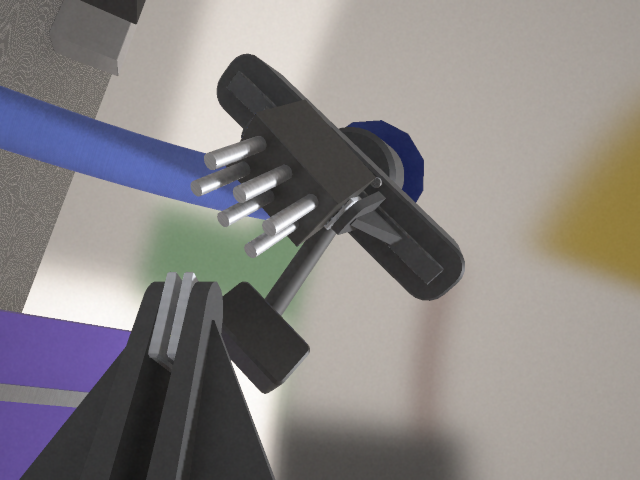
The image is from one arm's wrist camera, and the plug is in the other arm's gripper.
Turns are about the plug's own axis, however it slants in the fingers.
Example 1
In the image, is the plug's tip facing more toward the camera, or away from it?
toward
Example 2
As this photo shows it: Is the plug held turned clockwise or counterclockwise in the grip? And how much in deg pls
clockwise, 4°
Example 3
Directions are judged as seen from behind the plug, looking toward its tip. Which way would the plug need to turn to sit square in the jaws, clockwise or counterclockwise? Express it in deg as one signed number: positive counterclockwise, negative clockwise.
-4
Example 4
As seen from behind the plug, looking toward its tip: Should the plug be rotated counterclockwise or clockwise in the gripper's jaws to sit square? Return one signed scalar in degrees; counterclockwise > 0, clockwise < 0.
-4
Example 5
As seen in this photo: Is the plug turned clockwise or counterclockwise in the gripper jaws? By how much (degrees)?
clockwise, 4°
